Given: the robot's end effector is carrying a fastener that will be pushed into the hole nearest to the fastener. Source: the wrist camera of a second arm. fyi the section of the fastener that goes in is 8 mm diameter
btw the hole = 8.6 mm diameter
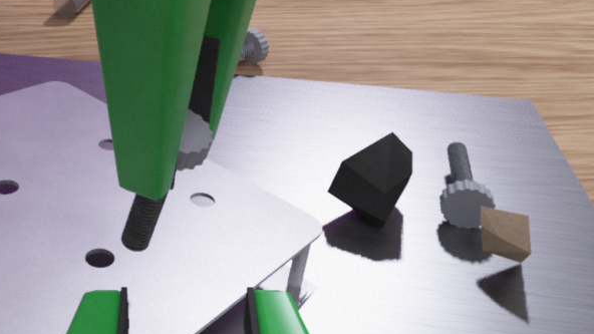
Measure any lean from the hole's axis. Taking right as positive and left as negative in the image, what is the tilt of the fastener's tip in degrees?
-10°
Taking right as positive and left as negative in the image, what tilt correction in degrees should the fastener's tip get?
10°
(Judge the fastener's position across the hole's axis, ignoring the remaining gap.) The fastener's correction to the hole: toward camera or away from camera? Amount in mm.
Away from camera, 8 mm.
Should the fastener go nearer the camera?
No
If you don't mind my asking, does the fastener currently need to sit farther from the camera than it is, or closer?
farther
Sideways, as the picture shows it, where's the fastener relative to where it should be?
Too far right
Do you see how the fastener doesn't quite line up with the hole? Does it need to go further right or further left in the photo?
It needs to go further left.
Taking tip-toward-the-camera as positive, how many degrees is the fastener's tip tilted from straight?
-9 degrees
